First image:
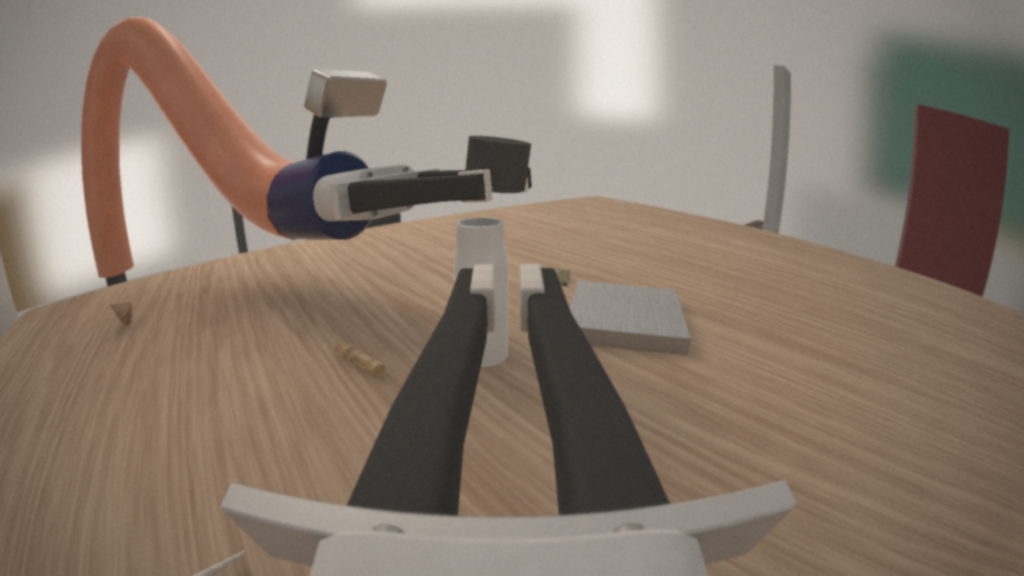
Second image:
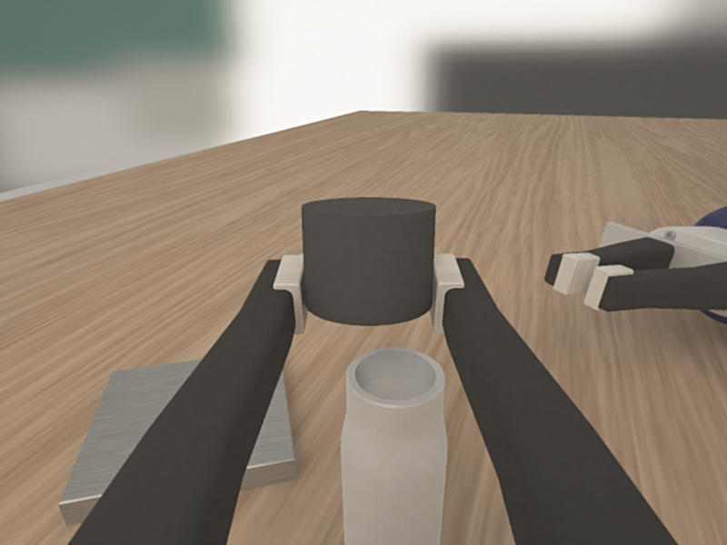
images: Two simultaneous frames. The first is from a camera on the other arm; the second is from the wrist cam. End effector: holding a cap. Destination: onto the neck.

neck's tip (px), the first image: (480, 222)
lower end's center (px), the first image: (494, 186)
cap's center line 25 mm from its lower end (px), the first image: (499, 141)
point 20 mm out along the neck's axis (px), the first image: (479, 186)
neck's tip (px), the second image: (395, 373)
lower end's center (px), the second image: (368, 302)
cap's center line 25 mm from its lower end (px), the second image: (368, 209)
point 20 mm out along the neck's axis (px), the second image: (396, 309)
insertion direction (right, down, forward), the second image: [0.01, 0.91, 0.41]
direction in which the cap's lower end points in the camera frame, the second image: [0.00, 0.96, 0.27]
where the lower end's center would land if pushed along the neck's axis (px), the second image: (369, 362)
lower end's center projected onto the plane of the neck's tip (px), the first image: (494, 220)
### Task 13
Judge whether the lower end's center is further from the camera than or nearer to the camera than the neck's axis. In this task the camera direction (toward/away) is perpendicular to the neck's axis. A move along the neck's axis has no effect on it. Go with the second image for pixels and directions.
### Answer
further
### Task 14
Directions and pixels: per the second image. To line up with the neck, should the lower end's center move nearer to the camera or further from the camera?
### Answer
nearer
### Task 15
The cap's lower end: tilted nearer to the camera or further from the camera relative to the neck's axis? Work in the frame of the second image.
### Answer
nearer
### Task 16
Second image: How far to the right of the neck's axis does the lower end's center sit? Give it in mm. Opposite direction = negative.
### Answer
-7.4
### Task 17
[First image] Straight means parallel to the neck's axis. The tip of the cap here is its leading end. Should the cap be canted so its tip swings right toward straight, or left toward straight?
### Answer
Right
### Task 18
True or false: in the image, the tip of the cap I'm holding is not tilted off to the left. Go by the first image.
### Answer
False
